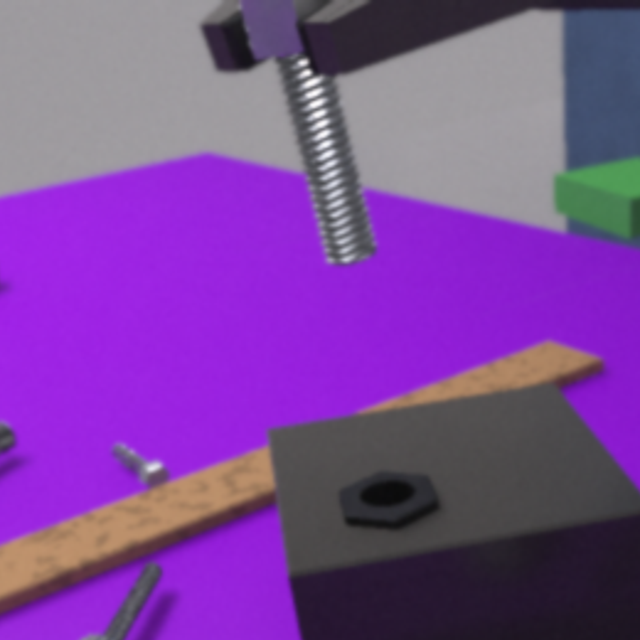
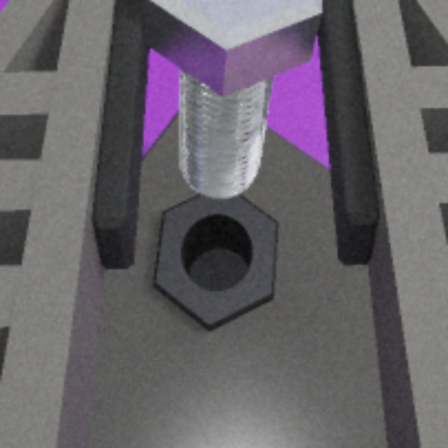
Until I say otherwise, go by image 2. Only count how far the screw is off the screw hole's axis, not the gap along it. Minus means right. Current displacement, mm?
-1.0 mm
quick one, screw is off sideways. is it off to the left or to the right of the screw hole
to the right
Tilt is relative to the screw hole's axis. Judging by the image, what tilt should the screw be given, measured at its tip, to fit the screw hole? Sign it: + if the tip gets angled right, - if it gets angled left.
3°
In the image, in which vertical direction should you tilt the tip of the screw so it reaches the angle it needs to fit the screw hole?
Up
